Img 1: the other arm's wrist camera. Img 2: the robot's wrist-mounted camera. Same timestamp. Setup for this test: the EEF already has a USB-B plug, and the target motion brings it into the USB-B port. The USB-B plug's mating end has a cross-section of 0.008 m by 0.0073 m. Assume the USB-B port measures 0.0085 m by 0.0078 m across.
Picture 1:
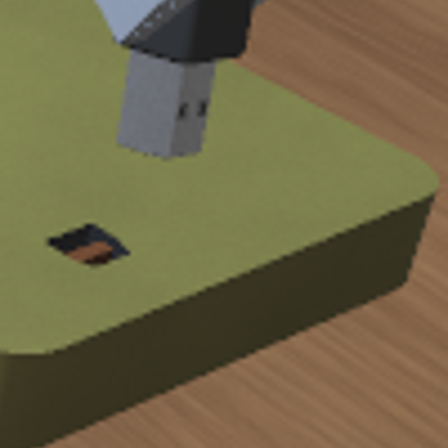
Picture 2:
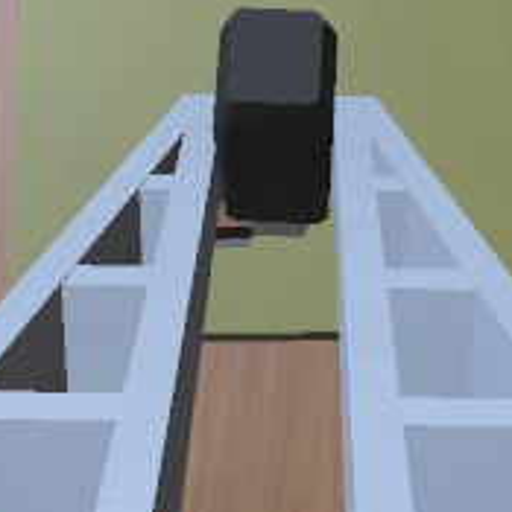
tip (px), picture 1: (161, 148)
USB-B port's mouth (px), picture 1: (90, 246)
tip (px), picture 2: (280, 206)
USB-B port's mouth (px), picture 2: (223, 216)
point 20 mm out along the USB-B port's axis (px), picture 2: (193, 188)
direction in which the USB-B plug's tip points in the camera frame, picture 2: [0.03, 0.37, 0.93]
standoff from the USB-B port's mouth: 11.5 mm
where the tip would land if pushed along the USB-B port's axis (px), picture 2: (292, 221)
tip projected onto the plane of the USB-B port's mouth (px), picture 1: (142, 230)

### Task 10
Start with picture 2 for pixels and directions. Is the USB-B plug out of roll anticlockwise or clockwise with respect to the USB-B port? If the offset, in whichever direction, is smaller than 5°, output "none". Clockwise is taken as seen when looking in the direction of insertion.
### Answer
none

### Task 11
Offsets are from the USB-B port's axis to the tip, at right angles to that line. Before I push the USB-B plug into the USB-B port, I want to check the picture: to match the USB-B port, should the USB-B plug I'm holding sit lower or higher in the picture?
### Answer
higher

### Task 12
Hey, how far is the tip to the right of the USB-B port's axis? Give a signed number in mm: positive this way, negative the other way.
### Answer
8.4

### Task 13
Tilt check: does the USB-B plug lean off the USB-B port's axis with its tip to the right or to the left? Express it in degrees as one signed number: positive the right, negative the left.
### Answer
-6.5

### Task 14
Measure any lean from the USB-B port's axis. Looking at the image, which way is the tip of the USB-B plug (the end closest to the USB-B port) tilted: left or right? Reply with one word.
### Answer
left

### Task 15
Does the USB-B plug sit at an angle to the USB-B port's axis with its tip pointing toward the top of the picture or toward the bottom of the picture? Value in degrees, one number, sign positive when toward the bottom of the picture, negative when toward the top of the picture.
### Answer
9.7

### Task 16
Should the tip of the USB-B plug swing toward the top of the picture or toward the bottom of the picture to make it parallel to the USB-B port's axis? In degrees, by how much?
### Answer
up, 9.7°

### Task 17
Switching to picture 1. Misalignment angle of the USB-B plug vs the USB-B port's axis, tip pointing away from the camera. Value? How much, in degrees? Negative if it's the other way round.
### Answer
-11.1

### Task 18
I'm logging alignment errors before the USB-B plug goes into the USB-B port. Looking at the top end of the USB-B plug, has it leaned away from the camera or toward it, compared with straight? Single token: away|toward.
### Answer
away
